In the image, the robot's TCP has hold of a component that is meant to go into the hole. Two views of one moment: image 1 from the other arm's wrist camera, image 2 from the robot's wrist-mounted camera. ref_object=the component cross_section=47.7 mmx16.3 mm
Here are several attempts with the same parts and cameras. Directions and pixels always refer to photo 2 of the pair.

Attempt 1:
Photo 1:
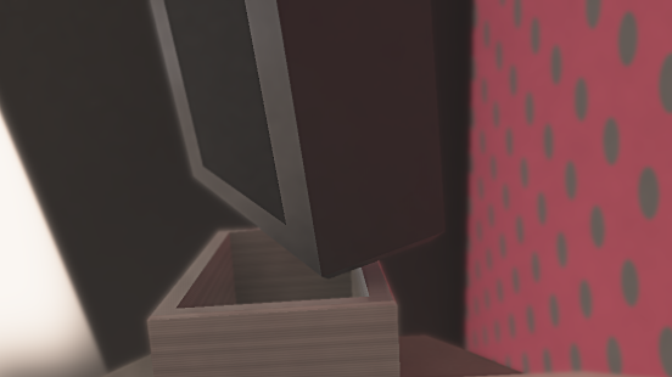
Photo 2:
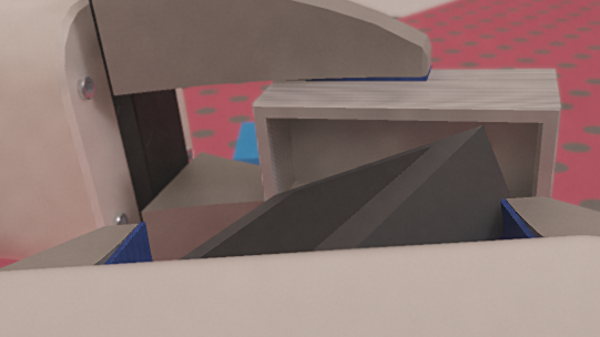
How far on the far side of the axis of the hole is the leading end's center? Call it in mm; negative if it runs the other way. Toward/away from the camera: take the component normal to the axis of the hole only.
3.2

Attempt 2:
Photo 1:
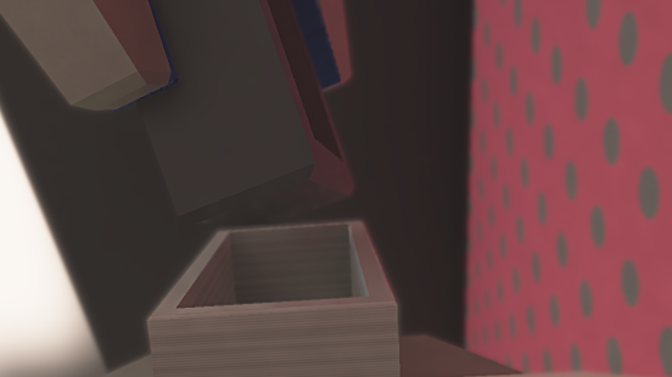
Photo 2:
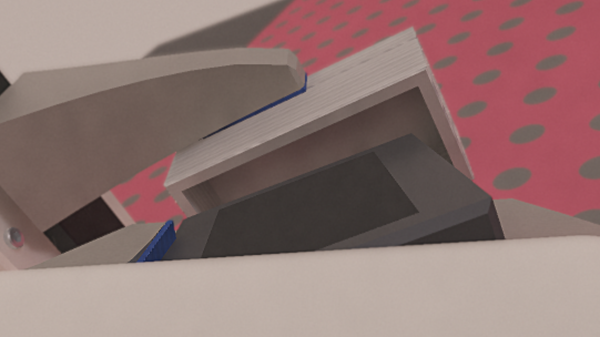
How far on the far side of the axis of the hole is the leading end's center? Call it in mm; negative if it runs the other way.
2.4

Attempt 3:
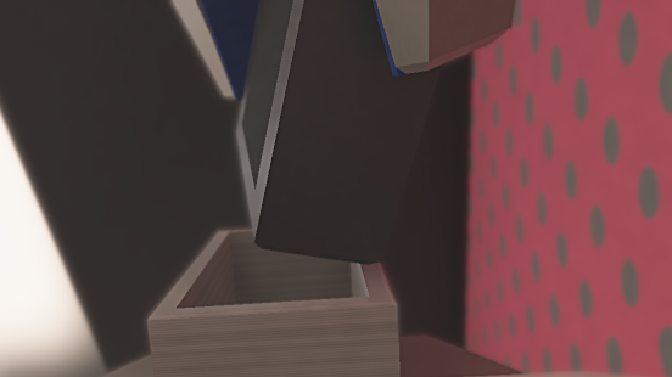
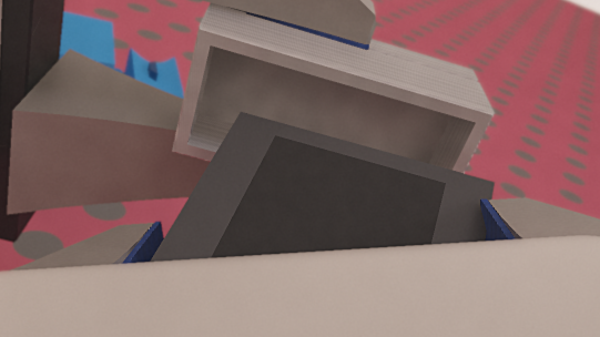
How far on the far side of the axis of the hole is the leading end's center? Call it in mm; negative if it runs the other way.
4.5

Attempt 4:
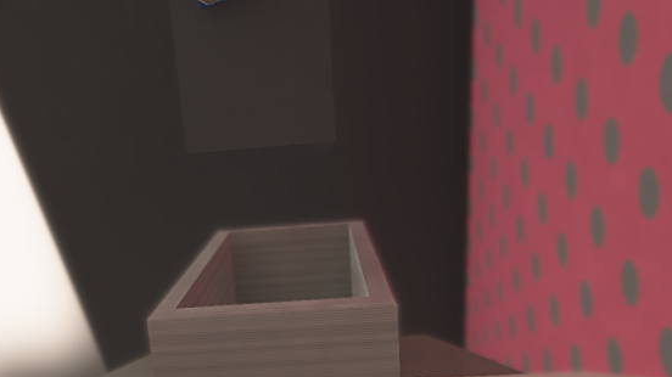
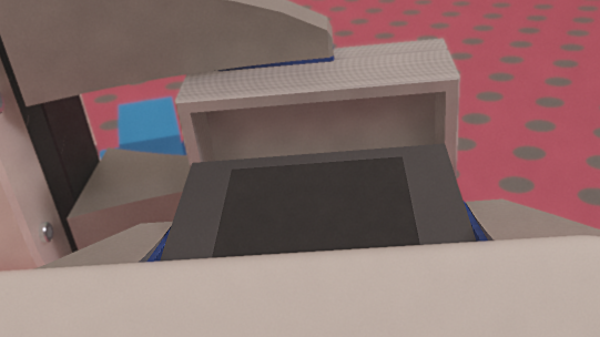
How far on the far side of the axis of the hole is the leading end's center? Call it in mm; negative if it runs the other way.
0.0

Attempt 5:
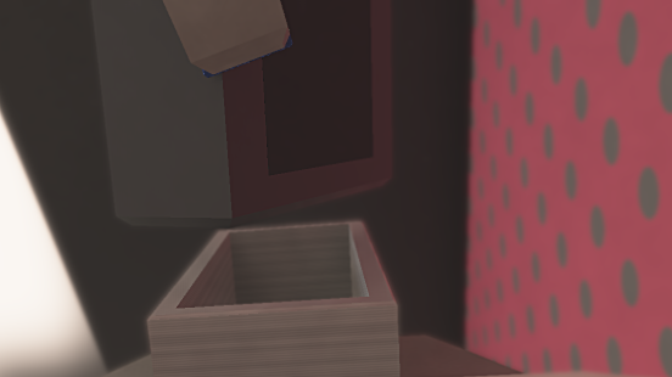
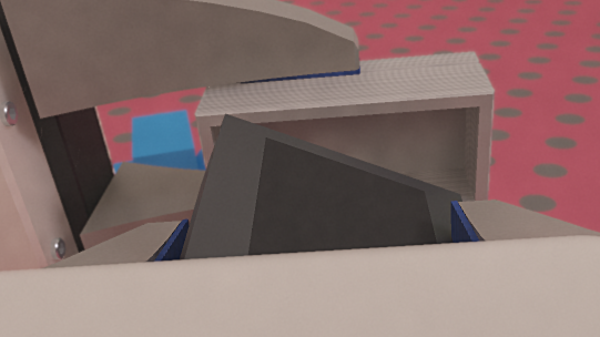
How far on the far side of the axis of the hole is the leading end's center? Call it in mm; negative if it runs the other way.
0.1

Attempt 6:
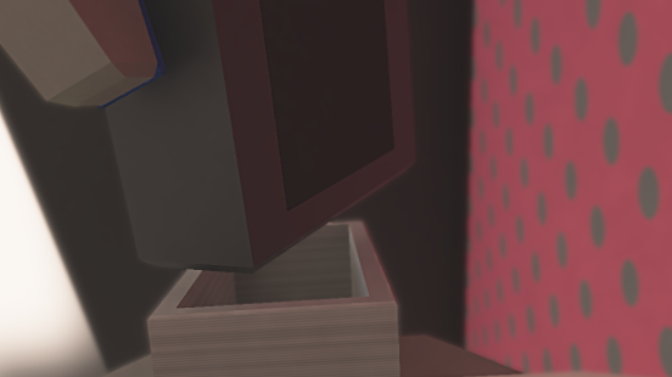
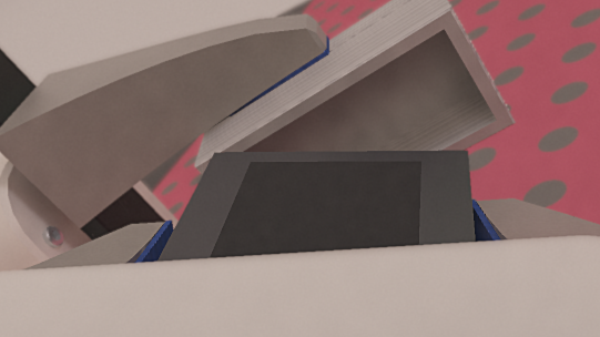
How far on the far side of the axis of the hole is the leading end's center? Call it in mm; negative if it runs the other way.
4.6
